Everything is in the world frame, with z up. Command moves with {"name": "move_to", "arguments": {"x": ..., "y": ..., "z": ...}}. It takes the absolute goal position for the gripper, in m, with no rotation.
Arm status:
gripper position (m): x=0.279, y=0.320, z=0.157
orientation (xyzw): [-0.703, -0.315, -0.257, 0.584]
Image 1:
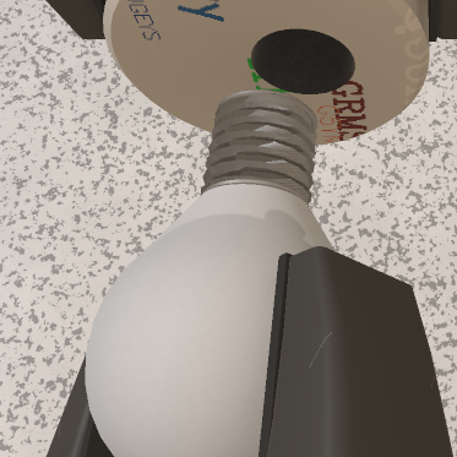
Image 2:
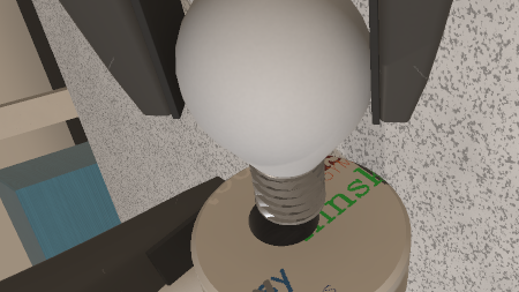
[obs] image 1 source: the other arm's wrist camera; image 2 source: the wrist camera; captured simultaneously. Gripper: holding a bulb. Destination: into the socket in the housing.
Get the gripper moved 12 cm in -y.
{"name": "move_to", "arguments": {"x": 0.279, "y": 0.200, "z": 0.157}}
